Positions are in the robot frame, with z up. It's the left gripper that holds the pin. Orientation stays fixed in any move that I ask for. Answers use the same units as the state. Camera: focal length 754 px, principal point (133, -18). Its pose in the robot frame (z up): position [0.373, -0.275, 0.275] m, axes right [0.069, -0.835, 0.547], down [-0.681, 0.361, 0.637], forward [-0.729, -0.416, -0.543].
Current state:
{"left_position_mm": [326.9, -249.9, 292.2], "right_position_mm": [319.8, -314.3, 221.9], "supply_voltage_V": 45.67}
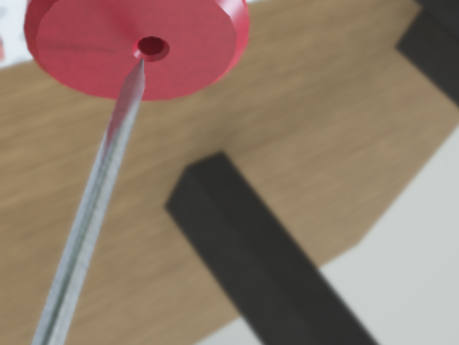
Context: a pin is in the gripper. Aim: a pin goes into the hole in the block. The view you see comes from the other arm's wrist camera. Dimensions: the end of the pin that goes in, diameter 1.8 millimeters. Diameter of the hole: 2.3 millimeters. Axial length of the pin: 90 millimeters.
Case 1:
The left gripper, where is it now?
[326.9, -249.9, 292.2]
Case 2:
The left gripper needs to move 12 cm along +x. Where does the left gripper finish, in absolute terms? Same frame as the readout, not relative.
[446.9, -249.9, 292.2]
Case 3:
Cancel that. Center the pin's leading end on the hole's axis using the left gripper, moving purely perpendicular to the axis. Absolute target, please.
[327.5, -250.5, 292.6]
